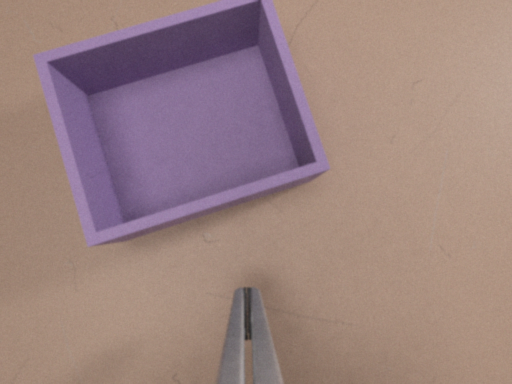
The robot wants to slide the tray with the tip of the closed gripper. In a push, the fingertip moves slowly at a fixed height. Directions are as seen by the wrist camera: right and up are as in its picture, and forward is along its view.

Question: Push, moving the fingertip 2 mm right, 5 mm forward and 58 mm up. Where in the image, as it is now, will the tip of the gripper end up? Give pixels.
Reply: [252, 142]

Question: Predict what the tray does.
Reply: It slides, and turns counterclockwise by about 15° (seen from above).
